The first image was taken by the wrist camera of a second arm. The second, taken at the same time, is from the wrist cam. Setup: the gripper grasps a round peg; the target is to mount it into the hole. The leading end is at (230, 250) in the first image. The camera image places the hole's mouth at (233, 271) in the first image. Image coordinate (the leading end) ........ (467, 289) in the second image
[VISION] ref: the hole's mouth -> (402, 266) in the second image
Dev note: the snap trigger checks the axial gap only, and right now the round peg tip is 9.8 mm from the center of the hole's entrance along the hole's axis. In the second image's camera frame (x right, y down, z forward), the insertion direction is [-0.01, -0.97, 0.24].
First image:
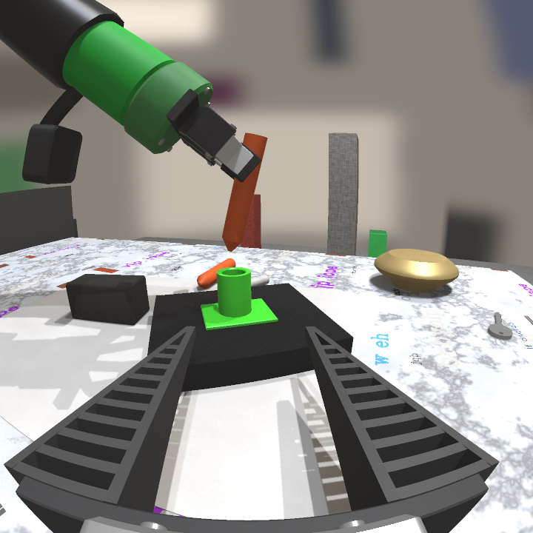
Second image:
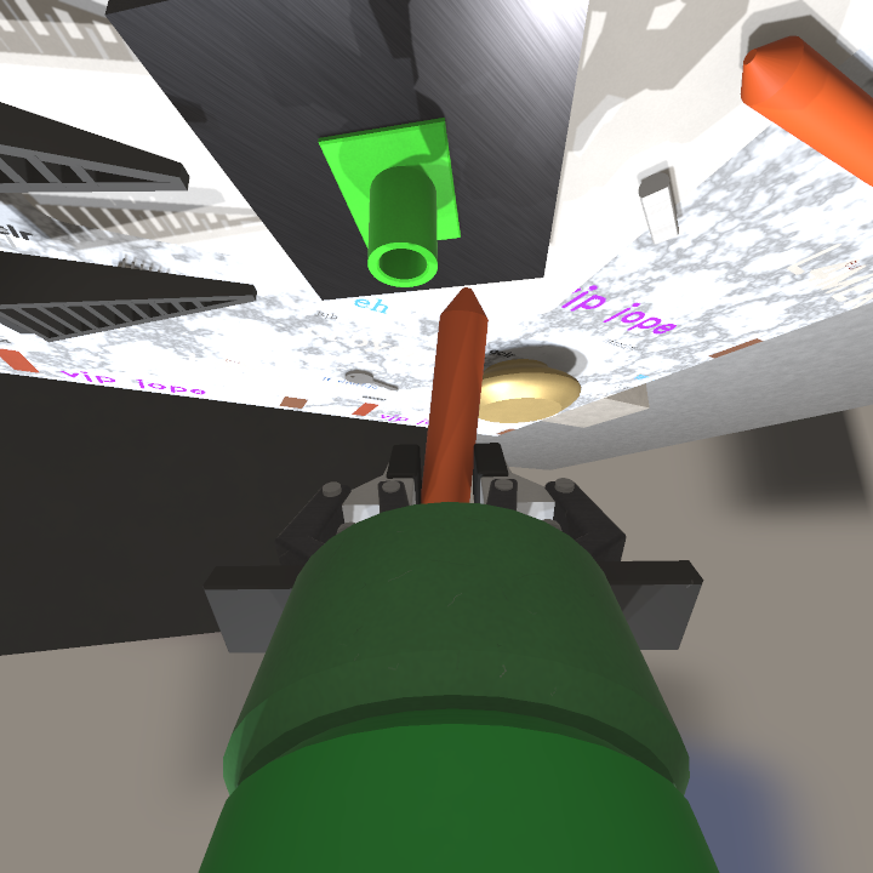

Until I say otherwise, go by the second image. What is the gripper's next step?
Tilt the round peg's rear end 7 deg right and 13 deg to the near side, pivoting on its leading end. Move the round peg 20 mm left and 1 mm to the far side. Then slide it straight in.
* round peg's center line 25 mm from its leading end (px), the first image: (237, 217)
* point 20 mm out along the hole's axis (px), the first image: (232, 241)
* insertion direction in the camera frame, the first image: [0.01, 0.97, 0.26]
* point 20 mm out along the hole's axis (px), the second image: (402, 322)
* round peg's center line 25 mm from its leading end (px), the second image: (458, 367)
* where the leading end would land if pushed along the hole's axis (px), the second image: (466, 262)
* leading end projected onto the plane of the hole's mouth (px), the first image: (230, 263)
